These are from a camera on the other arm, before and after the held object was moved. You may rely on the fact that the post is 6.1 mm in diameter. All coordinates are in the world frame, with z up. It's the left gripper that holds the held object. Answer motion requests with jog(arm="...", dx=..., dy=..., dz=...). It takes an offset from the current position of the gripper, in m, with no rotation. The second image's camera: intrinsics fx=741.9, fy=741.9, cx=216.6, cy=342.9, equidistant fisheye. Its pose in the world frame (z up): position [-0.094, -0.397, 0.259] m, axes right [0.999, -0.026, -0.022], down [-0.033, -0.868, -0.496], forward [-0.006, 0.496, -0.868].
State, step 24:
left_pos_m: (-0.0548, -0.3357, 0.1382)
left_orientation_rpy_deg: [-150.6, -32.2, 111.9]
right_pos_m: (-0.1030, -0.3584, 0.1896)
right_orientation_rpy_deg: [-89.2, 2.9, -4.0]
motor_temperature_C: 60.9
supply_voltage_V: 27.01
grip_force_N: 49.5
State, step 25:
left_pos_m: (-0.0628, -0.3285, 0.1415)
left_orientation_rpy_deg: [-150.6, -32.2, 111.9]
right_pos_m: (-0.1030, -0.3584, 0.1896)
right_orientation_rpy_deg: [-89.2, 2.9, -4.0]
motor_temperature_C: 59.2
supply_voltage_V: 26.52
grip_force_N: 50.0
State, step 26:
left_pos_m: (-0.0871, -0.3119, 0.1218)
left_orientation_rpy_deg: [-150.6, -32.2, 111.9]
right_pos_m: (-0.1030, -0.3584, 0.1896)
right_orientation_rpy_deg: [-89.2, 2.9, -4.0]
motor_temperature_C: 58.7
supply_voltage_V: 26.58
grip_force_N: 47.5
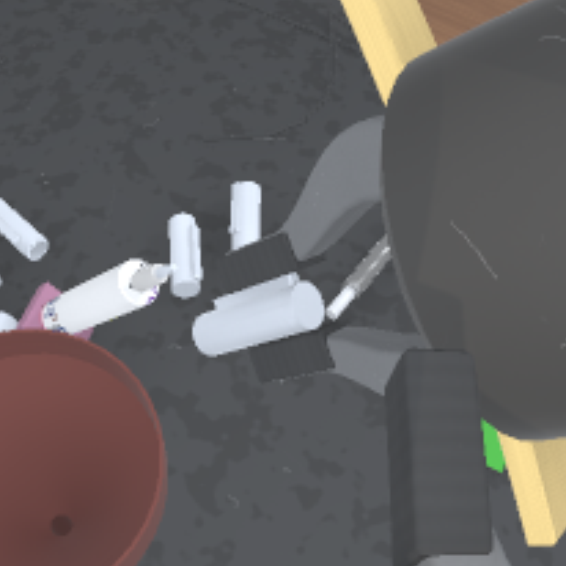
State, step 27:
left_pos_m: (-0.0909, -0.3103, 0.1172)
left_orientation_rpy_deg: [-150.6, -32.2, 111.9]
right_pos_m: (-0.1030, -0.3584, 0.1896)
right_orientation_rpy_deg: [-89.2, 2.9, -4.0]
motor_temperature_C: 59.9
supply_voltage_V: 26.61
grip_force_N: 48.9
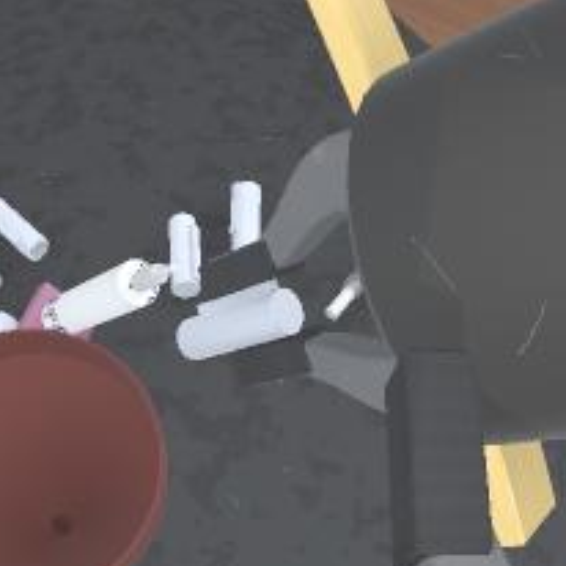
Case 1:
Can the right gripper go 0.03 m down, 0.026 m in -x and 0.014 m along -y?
jog(arm="right", dx=-0.0260, dy=-0.0140, dz=-0.0300)
